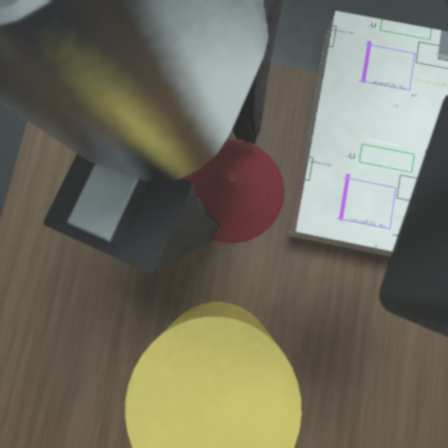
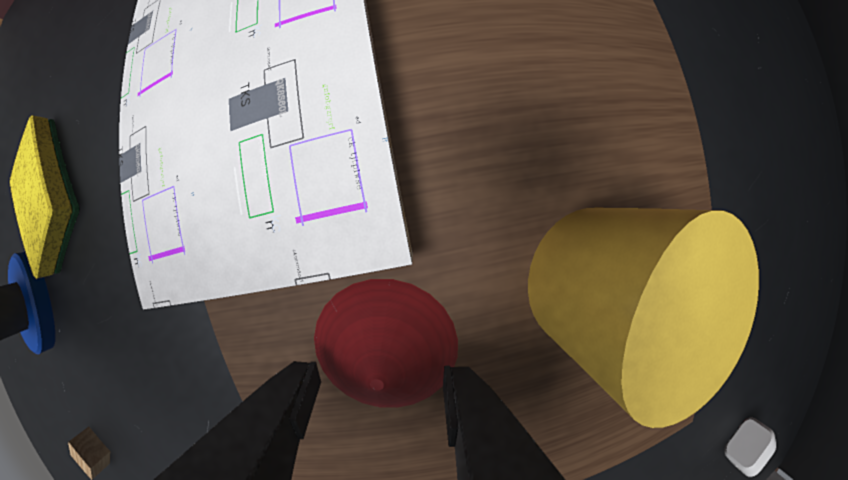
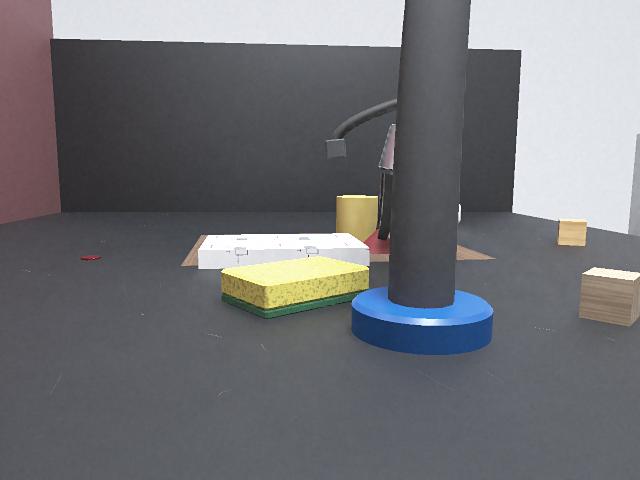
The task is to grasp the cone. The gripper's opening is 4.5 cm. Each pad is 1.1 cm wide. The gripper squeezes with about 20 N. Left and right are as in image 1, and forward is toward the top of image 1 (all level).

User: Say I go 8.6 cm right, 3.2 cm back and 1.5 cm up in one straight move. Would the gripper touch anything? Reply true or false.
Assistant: false
